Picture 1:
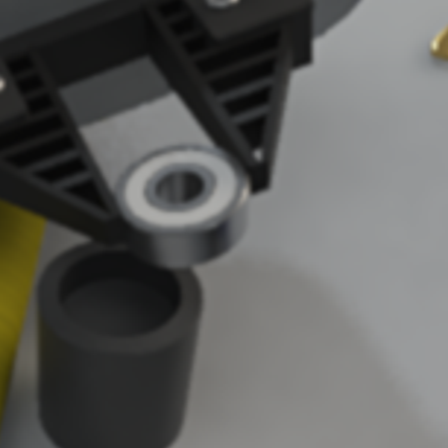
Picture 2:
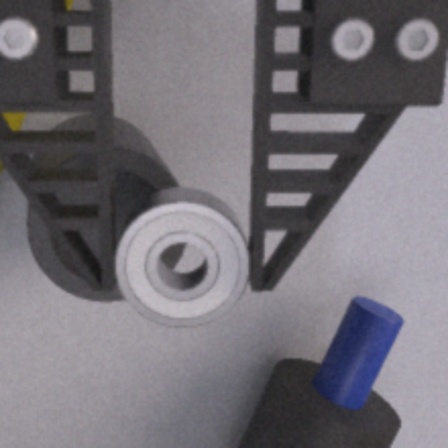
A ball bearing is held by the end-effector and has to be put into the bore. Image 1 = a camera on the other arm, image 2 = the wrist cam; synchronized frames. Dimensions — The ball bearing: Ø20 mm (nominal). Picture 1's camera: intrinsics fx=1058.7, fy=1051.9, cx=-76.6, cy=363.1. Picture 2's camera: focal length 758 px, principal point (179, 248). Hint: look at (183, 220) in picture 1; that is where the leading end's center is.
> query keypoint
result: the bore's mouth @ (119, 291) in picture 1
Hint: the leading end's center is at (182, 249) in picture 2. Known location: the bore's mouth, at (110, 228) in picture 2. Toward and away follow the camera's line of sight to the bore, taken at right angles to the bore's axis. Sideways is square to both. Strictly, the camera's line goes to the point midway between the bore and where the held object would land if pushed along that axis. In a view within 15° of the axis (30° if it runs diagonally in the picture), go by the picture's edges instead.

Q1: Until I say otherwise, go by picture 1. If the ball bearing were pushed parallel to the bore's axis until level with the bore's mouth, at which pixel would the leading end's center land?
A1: (176, 278)
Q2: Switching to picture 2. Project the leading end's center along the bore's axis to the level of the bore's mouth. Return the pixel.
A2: (168, 224)
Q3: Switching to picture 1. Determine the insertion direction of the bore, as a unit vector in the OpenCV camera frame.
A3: [0.09, 0.64, 0.76]
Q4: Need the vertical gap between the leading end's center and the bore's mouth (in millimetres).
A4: 13.0
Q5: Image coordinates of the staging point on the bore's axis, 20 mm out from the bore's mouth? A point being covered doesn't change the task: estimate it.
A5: (126, 201)
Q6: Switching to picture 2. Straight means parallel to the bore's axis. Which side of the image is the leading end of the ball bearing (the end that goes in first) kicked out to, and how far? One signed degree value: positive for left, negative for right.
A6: -10°
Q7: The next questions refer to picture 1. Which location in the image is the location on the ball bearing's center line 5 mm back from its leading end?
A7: (181, 198)
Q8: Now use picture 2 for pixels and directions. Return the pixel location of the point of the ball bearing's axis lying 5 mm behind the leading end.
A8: (182, 261)
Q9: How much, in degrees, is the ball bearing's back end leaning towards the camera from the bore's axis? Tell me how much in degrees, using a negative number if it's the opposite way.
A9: 4
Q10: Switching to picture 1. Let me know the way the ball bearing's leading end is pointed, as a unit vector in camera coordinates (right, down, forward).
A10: [0.26, 0.60, 0.76]
